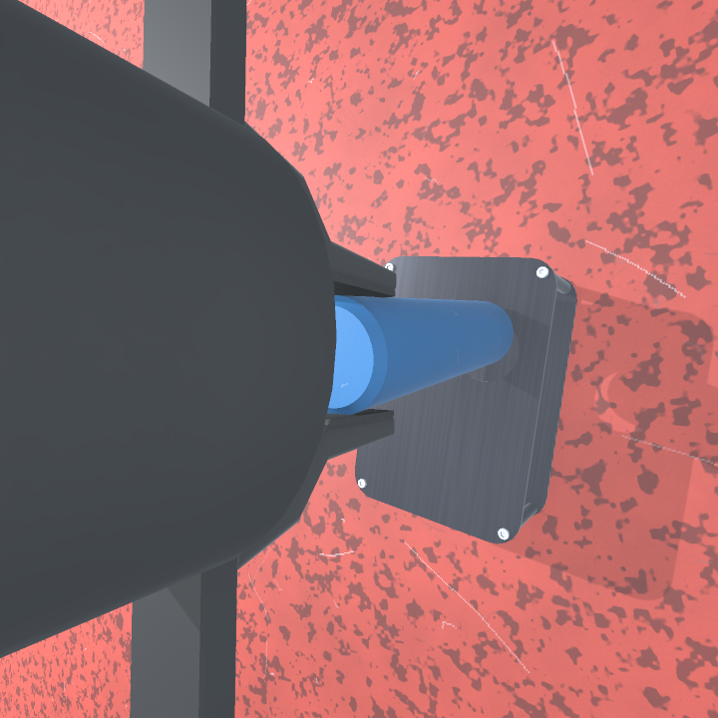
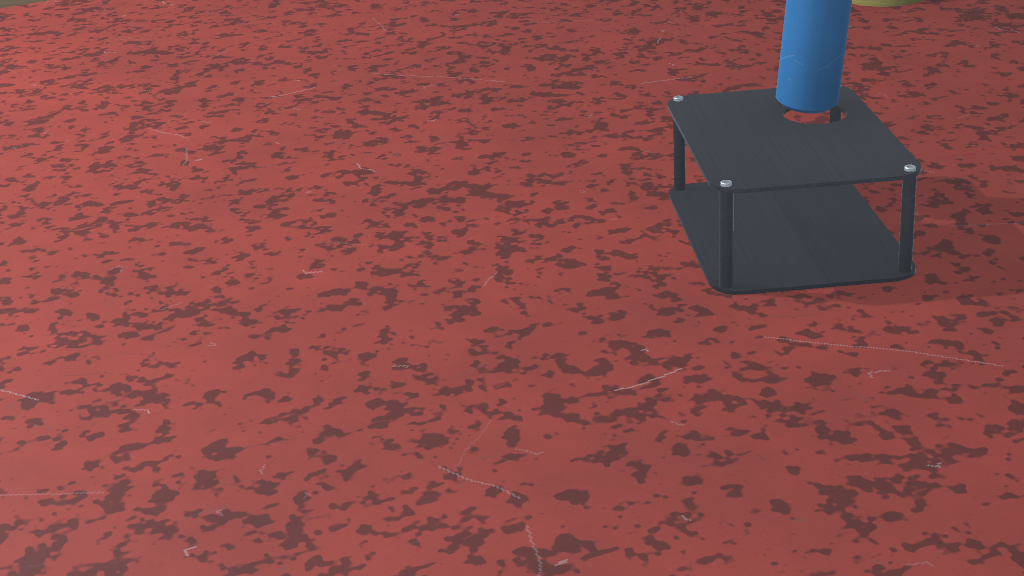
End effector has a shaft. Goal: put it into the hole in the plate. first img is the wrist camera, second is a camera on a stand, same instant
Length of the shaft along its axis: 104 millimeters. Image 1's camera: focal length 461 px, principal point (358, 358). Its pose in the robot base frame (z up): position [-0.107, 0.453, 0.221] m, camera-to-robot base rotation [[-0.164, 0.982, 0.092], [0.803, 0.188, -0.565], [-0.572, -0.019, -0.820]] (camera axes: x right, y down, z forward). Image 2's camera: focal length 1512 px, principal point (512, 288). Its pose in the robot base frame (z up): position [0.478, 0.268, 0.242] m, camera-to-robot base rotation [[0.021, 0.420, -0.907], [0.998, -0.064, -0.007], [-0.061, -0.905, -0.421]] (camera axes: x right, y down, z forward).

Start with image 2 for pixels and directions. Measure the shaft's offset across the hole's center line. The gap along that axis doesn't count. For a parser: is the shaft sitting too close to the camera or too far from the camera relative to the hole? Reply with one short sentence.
It is too far from the camera.
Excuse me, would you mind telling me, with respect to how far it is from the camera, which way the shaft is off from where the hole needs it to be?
Too far from the camera
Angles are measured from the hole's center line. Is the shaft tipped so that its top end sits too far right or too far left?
right
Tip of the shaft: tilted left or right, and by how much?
Left by 5.3°
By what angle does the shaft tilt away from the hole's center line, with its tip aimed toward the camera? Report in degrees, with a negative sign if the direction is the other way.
-4.9
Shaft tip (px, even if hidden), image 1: (482, 333)
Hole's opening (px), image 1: (486, 349)
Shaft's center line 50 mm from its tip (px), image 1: (432, 340)
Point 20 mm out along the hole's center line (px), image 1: (467, 347)
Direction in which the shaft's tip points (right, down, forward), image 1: [0.53, -0.09, 0.85]
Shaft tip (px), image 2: (806, 102)
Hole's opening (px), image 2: (814, 113)
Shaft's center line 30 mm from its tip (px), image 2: (815, 32)
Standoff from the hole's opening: 2.7 mm
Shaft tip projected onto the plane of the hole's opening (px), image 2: (806, 109)
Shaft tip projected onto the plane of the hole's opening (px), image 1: (484, 333)
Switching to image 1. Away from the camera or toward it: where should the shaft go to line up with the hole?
Toward it
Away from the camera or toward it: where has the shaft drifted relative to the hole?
Away from it
